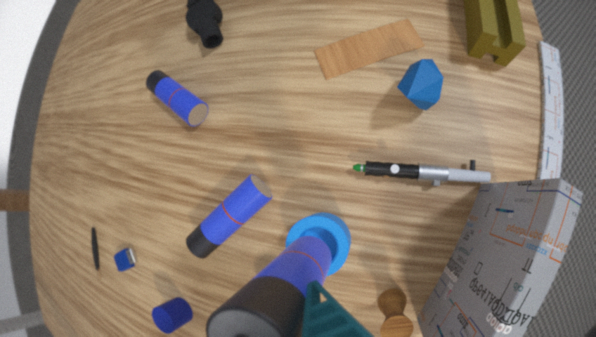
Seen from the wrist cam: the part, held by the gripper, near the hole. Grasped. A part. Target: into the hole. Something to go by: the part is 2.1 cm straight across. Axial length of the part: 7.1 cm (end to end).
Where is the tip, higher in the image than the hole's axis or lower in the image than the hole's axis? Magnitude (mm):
1.4 mm higher

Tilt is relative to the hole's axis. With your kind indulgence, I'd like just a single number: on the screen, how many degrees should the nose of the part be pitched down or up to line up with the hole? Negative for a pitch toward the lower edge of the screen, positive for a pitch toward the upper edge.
-2.6°

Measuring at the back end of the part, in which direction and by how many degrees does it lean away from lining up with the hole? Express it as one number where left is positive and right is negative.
-1.7°

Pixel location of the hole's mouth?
[316, 247]

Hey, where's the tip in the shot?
[309, 257]

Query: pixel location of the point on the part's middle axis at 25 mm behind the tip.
[295, 276]

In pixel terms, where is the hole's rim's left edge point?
[296, 246]

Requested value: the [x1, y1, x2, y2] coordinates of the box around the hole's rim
[296, 227, 336, 267]

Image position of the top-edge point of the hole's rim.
[316, 227]

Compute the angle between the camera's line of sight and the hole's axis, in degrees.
17.2

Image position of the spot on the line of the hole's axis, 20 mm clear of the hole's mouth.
[308, 256]

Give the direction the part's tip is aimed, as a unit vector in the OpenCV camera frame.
[0.22, 0.04, 0.97]

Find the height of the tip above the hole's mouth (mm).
26.6

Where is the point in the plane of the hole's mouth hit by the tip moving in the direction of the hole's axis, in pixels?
[319, 245]
